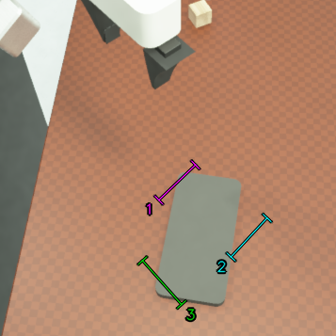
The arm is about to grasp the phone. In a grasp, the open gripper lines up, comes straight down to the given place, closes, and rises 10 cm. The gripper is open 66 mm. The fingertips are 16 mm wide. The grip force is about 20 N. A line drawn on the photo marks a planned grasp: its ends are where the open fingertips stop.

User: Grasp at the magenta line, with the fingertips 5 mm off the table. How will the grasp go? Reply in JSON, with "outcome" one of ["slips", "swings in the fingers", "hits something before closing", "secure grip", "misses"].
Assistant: {"outcome": "slips"}
